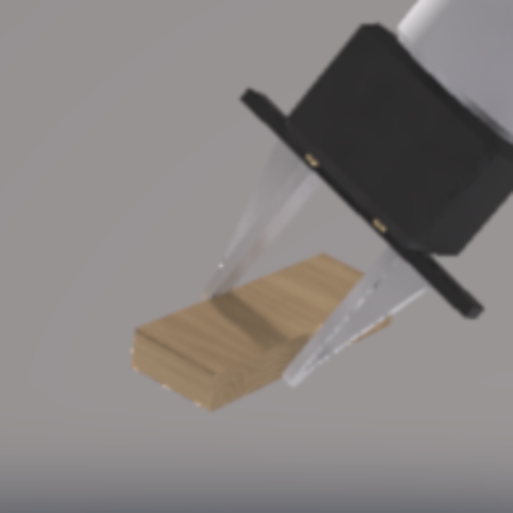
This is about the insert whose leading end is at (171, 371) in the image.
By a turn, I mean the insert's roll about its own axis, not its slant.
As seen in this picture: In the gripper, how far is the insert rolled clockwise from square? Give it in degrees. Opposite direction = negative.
-19
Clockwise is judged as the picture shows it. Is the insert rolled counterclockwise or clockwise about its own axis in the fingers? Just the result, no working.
counterclockwise
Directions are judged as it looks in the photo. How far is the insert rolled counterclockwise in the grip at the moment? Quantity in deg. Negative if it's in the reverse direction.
19
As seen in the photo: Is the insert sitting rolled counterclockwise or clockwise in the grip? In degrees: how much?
counterclockwise, 19°
